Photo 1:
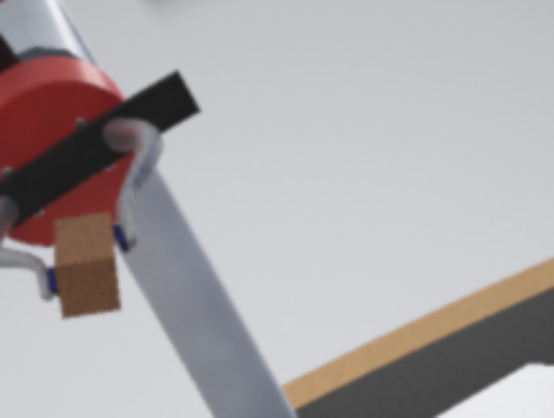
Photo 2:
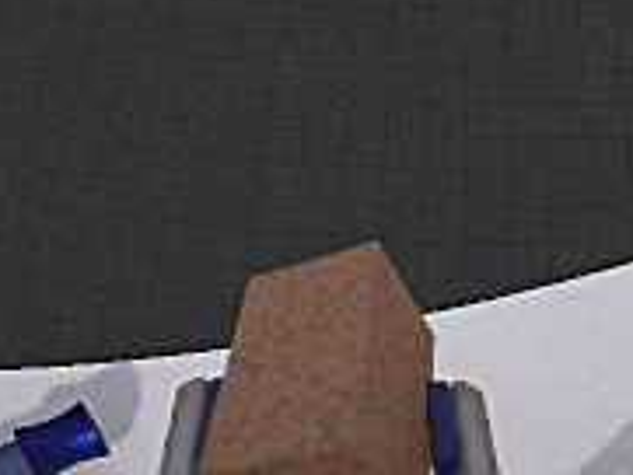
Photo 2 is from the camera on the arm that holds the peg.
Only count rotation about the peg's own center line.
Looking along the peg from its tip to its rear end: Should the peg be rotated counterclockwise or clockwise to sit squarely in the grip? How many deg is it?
26° counterclockwise
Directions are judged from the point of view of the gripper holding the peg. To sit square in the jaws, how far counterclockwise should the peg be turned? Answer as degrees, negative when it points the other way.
-26
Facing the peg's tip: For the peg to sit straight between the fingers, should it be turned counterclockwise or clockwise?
Counterclockwise
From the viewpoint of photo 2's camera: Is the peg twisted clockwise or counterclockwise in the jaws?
Counterclockwise
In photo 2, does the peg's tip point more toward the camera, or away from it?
Away
